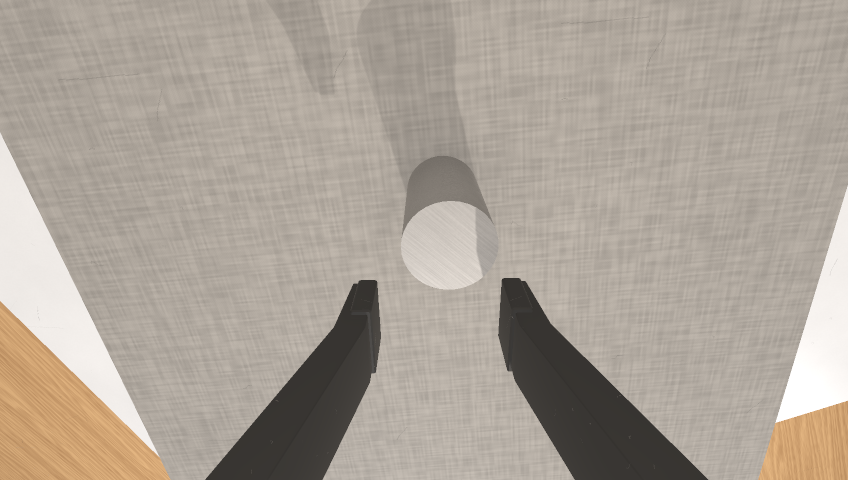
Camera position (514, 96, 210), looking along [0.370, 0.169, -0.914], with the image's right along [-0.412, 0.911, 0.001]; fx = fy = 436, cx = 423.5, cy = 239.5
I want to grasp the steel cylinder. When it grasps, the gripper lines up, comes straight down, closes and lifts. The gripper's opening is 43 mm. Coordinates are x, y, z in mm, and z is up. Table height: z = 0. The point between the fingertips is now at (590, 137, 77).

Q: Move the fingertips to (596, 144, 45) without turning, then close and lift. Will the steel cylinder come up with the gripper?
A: No
